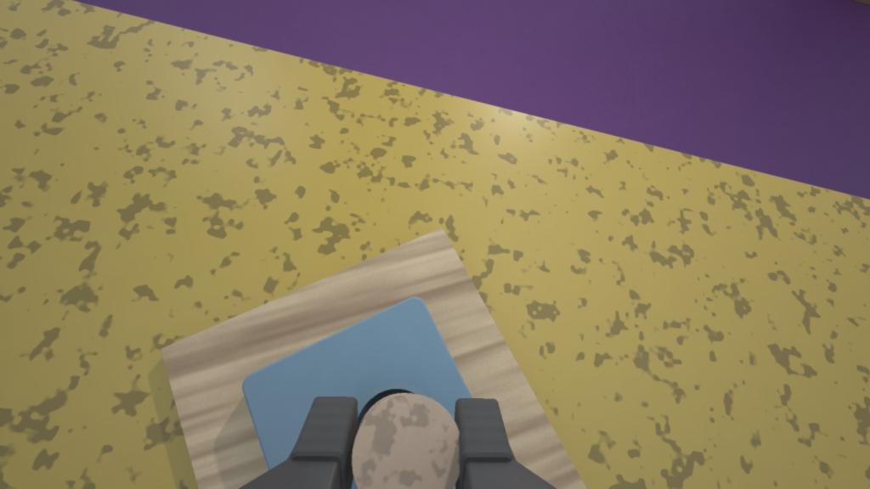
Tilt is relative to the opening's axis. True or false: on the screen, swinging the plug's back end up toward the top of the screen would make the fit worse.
False

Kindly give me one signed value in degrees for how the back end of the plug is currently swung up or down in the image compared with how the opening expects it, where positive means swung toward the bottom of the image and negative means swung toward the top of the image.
+2.2°

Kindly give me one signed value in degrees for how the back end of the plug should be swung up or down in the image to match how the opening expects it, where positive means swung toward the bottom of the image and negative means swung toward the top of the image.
-2.2°

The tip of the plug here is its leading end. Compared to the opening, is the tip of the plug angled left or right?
Left.

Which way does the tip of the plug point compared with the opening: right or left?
Left
